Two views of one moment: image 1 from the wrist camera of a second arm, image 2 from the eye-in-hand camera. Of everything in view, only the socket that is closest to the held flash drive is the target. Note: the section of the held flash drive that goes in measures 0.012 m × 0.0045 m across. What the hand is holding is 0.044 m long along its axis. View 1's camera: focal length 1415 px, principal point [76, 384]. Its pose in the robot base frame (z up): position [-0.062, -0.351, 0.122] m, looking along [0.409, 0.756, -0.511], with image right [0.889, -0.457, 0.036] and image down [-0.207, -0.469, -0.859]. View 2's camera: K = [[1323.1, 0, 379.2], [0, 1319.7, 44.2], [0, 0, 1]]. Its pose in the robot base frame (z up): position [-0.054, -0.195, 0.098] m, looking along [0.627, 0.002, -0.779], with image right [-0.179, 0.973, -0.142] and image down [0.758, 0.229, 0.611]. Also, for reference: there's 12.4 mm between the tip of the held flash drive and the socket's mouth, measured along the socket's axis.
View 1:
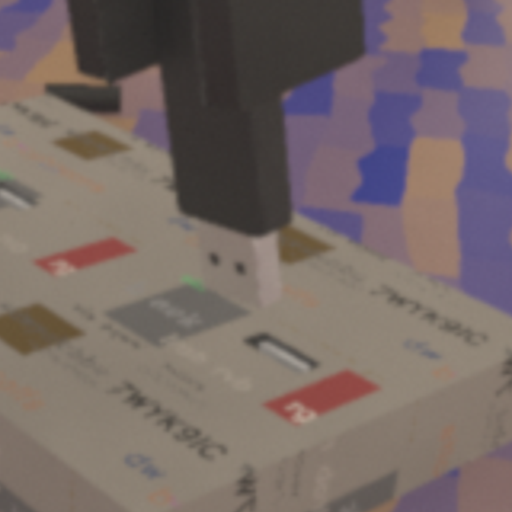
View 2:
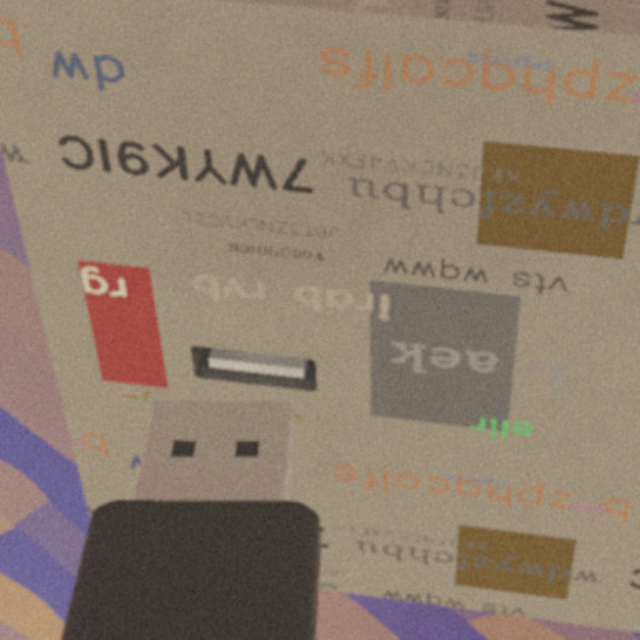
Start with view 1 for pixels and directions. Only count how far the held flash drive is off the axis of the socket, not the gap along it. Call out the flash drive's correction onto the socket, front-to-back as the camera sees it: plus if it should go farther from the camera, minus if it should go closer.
+6 mm

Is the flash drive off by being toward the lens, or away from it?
Toward the lens, 6 mm.
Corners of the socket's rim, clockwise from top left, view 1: [240, 340], [264, 331], [322, 364], [298, 374]
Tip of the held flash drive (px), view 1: [242, 293]
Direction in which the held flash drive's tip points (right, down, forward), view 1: [0.15, 0.86, 0.49]
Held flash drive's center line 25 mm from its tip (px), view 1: [225, 130]
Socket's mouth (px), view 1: [281, 352]
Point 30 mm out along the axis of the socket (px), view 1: [304, 168]
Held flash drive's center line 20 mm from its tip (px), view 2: [194, 617]

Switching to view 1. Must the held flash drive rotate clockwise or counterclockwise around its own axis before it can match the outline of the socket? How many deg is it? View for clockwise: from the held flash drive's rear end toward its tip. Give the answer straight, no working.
Clockwise, 1°

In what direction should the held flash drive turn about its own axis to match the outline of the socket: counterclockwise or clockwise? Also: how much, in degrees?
Clockwise, 1°
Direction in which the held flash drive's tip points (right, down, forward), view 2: [0.01, -0.50, 0.86]
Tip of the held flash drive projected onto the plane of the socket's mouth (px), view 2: [255, 309]

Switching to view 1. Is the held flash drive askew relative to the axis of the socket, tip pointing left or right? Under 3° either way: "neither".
Right
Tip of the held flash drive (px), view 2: [224, 417]
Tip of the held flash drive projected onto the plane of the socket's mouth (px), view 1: [234, 367]
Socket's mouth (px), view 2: [254, 368]
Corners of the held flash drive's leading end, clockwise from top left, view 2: [154, 398], [292, 398], [294, 435], [158, 435]
